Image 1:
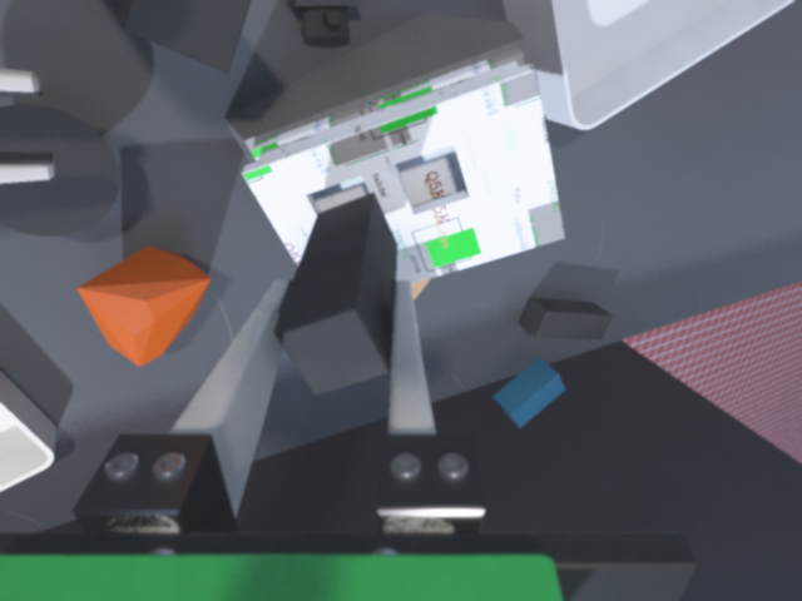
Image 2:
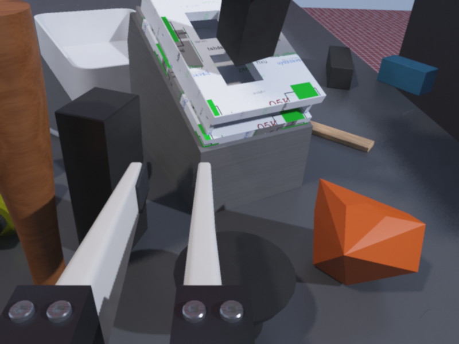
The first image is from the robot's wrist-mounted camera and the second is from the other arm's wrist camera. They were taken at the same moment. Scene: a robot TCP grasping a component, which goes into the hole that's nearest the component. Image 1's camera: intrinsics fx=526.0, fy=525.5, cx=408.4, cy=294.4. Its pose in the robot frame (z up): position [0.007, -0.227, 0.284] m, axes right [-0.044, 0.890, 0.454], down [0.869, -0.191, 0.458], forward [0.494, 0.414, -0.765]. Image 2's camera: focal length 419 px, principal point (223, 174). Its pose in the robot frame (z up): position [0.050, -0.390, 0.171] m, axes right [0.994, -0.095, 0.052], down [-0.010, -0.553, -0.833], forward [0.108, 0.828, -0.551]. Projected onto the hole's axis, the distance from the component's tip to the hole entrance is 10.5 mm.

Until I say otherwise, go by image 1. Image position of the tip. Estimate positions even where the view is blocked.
(358, 228)
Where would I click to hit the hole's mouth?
(345, 210)
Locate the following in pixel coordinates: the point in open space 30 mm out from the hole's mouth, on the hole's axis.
(342, 251)
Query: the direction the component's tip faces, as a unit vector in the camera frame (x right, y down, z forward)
[0.00, -0.53, 0.85]
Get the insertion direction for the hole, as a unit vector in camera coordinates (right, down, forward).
[-0.05, -0.64, 0.77]
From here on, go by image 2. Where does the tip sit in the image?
(244, 47)
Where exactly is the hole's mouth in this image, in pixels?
(236, 67)
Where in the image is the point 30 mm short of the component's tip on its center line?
(254, 3)
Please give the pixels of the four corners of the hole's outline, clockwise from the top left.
(209, 55), (245, 50), (263, 80), (227, 86)
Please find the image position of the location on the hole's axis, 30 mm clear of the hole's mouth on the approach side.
(252, 25)
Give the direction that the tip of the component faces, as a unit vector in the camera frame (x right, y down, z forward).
[-0.13, 0.49, 0.86]
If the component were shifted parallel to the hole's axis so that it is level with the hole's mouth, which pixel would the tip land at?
(239, 61)
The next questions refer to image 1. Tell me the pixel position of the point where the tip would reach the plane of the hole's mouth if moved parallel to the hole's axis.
(359, 214)
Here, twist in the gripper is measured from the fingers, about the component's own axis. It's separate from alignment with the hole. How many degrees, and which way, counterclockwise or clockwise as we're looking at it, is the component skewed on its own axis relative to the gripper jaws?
22 degrees counterclockwise
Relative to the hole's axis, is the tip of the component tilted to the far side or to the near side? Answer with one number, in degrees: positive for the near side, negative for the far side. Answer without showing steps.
-8
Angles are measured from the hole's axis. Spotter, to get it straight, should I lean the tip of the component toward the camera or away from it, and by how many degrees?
Toward the camera, 8°
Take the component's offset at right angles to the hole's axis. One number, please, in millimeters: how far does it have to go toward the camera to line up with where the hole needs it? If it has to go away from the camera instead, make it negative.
+1.6 mm
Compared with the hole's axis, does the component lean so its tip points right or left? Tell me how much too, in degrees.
right, 4°
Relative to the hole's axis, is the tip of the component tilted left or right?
right
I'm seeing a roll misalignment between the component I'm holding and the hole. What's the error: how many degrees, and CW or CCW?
3° CCW
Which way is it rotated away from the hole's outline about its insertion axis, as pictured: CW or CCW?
CCW
